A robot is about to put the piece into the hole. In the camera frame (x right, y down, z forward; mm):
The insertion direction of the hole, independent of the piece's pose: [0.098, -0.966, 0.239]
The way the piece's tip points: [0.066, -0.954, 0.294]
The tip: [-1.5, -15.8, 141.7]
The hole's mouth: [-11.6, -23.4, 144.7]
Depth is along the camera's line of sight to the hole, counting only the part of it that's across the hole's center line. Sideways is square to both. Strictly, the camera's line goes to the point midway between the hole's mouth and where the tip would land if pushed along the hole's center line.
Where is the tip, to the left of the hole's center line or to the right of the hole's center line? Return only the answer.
right

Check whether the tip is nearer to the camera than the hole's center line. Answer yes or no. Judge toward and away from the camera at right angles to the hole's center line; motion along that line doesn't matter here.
yes

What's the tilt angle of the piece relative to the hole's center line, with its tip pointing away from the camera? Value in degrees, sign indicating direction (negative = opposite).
3

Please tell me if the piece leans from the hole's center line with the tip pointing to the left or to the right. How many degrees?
left, 2°
